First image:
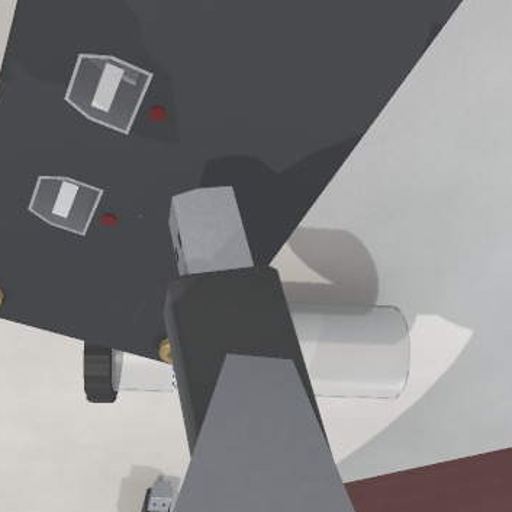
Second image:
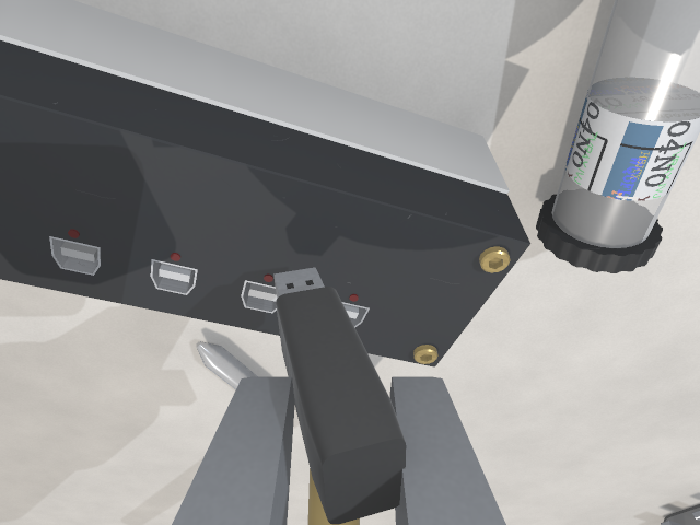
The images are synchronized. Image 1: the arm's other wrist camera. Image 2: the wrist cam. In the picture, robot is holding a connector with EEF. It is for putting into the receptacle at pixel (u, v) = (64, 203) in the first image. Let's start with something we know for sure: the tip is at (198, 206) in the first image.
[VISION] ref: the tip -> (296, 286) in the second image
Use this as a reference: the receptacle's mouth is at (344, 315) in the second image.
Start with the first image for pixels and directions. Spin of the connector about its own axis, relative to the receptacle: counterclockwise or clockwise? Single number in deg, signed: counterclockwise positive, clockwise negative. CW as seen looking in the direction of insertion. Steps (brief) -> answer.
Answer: Across its tip, its midline runs from (170, 208) to (226, 203)
Matched to the receptacle, that would run from (172, 202) to (223, 208)
So it's rolled about 19° counterclockwise
Final answer: 19
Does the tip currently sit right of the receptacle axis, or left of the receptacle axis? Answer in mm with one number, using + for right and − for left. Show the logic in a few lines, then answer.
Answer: Tip at (198, 206), receptacle at (64, 203)
Gap along the axis ≈ 9.0 mm
Pushed straight in, it lands at (200, 164)
Its miss has a component of 127.4 px right
Scale that way ≈ 7.31 px/mm
Offset = 127.4 / 7.31 = 17.4 mm
Final answer: 17.4
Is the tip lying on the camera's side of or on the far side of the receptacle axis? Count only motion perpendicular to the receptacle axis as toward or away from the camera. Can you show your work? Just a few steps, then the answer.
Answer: The first image: tip at (198, 206), receptacle at (64, 203)
The second image: tip at (296, 286), receptacle at (344, 315)
Let g be the gap along the axis, d the offset away from the first image's camera, and s the offset to the right in the first image
s ≈ 17.4 mm
In the first image it looks -4.6 mm out along the axis: 0.65 g + 0.75 d - 0.11 s = -4.6
In the second image it looks -9.3 mm across the axis (right is positive): 0.99 d + 0.12 s = -9.3
Solving: g = 9.1 mm, d = -11.5 mm
Final answer: Camera's side
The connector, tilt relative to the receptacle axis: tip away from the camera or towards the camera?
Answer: Towards
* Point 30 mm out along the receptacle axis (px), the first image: (12, 377)
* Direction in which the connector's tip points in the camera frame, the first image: [-0.23, -0.86, 0.45]
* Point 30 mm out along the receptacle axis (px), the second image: (344, 437)
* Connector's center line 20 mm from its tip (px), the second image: (318, 348)
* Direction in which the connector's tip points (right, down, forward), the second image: [-0.27, -0.44, 0.86]
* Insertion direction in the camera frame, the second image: [-0.01, -0.67, 0.74]
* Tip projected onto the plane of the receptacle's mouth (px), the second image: (299, 255)
